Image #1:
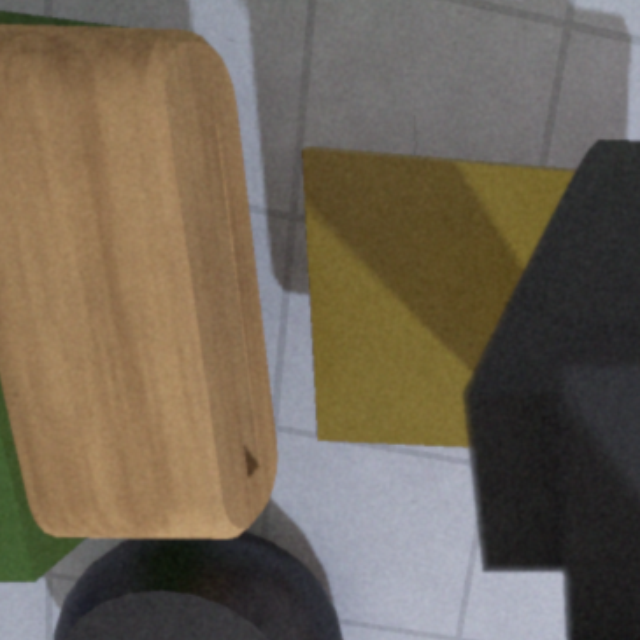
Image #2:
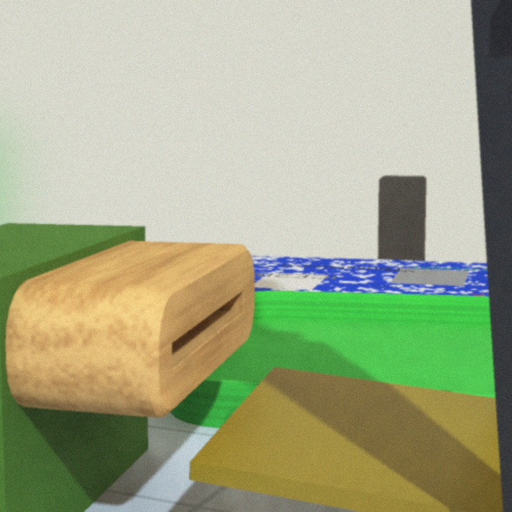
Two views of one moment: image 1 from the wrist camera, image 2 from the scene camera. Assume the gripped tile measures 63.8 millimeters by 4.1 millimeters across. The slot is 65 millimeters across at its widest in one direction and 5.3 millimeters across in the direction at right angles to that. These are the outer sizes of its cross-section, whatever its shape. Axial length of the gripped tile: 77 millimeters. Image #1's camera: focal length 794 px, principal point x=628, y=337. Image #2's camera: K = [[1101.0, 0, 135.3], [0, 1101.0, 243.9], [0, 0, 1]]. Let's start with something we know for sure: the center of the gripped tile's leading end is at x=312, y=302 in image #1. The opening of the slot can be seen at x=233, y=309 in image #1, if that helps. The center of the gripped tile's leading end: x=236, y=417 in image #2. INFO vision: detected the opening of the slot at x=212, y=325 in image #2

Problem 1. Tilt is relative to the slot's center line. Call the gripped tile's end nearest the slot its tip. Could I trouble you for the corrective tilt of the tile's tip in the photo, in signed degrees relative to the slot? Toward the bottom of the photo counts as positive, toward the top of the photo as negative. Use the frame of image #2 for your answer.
+4°
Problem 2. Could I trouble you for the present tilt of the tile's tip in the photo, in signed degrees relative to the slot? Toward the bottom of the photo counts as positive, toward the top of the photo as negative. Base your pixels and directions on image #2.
-4°
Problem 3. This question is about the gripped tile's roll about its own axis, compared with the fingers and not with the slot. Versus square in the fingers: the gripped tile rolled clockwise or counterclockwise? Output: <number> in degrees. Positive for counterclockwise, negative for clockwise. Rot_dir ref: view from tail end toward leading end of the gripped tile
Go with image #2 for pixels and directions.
-7
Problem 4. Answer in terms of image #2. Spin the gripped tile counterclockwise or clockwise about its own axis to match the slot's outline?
clockwise
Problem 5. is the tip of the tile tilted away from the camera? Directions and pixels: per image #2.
yes
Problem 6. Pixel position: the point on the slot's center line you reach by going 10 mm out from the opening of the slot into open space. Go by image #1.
x=289, y=310
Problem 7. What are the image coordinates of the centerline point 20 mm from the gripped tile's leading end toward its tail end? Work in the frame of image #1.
x=411, y=308
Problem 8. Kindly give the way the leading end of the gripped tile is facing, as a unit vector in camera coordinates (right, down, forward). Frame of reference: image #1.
[-0.99, -0.06, -0.11]
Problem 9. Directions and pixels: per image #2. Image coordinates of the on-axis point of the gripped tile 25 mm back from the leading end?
x=343, y=434
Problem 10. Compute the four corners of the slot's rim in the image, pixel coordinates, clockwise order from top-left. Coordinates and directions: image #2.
x=172, y=343, x=243, y=291, x=243, y=311, x=172, y=369
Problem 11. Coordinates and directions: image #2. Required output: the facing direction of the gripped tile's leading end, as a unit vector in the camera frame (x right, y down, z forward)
[-0.92, -0.10, 0.37]
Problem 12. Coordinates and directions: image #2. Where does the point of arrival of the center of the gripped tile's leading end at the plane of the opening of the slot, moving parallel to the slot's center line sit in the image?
x=208, y=414
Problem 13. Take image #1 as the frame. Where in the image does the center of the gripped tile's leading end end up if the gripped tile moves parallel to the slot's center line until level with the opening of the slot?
x=280, y=301
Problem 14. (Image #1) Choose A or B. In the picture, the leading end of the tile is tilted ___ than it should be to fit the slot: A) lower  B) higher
B
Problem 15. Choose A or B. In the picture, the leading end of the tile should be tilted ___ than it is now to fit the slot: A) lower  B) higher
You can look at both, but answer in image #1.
A
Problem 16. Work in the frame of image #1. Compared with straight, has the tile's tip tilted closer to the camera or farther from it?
Closer to the camera.
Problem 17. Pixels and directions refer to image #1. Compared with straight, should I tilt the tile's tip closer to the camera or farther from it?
Farther from the camera.
